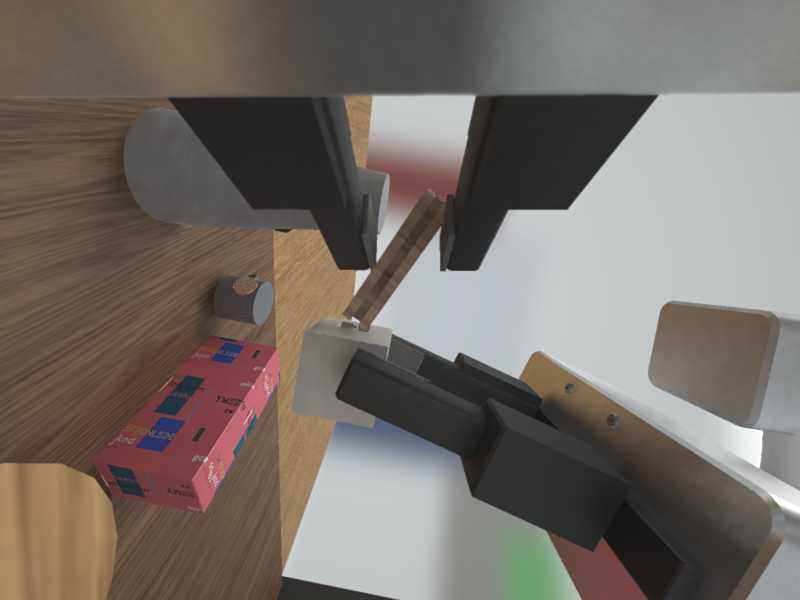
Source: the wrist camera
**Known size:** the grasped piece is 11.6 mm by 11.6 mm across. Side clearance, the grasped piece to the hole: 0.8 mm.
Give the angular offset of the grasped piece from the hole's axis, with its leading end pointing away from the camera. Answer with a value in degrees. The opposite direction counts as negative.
18

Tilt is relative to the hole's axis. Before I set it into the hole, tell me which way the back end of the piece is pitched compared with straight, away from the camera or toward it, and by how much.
Toward the camera by 18°

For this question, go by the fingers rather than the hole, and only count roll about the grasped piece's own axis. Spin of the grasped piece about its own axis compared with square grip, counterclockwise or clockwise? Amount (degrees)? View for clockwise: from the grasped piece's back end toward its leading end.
6° clockwise

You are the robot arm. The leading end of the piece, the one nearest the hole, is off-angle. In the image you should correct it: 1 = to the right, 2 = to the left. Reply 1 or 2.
1

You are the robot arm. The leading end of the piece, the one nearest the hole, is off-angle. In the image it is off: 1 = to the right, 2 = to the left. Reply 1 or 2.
2

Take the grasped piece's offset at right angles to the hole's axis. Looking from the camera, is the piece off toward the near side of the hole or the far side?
Near side

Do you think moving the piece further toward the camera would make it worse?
Yes

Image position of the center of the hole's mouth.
(354, 326)

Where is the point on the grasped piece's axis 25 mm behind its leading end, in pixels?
(390, 270)

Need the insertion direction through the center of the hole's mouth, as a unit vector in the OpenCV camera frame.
[-0.19, 0.98, 0.09]

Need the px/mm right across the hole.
2.4

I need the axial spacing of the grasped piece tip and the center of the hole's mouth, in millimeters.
5

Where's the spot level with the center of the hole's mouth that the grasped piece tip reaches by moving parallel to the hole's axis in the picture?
(355, 328)

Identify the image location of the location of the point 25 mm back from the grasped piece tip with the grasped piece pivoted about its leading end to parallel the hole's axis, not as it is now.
(368, 258)
